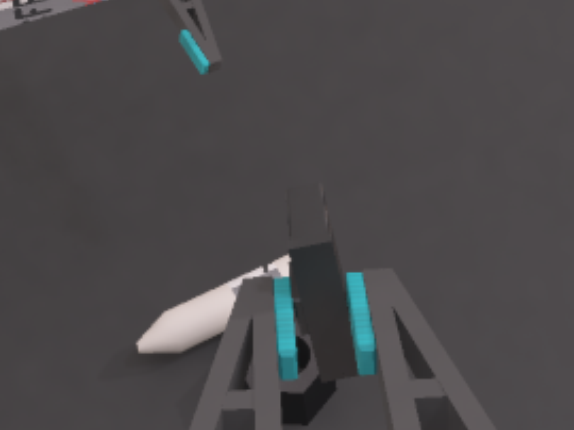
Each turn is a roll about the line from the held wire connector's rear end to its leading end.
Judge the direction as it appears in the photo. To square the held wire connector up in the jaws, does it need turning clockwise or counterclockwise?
Clockwise
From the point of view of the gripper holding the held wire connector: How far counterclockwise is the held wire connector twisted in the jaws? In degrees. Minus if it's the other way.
8
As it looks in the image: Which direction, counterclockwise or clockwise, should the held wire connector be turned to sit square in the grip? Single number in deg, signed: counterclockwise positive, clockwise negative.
-8
